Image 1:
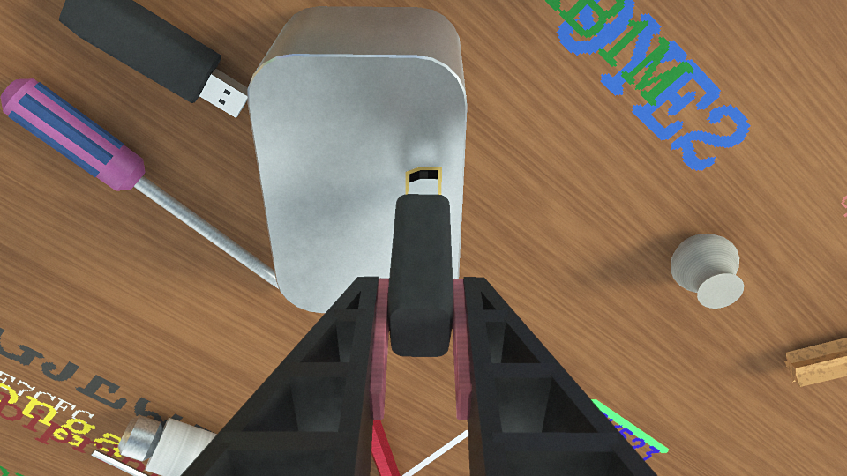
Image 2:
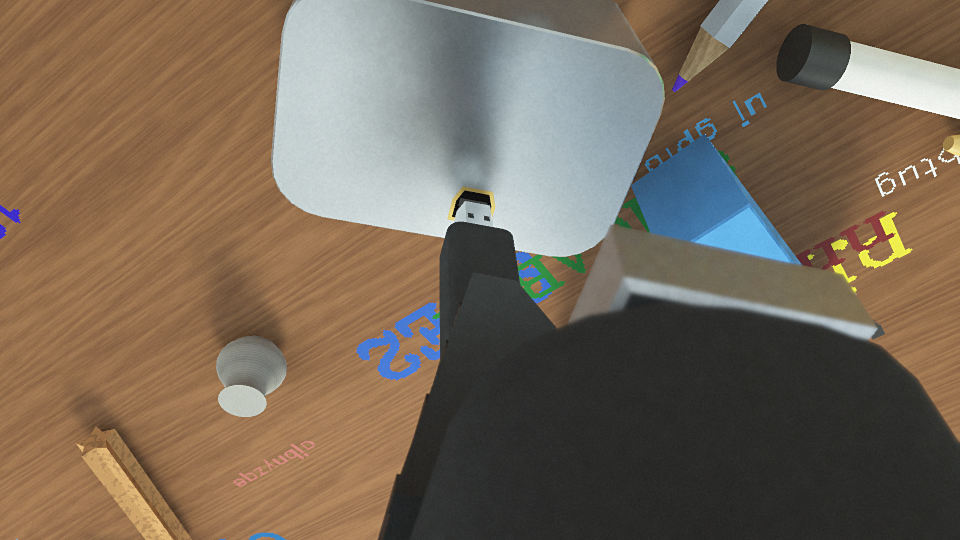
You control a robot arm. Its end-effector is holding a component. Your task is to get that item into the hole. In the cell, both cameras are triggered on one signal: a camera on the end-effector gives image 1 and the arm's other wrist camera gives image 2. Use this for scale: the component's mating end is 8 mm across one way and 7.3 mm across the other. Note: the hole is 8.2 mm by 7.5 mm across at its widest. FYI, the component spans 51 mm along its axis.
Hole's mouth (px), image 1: (423, 184)
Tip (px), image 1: (423, 192)
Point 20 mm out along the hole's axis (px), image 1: (422, 227)
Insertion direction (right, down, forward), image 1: [0.01, -0.57, 0.82]
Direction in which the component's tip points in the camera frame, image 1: [0.01, -0.57, 0.82]
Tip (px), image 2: (473, 216)
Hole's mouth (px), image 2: (473, 206)
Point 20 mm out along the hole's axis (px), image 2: (477, 259)
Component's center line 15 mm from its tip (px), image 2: (476, 256)
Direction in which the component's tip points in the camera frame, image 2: [-0.05, -0.61, 0.79]
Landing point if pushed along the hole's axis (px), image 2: (472, 206)
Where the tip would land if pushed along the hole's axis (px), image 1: (423, 184)
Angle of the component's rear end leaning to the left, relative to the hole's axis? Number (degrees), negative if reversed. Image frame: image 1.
0
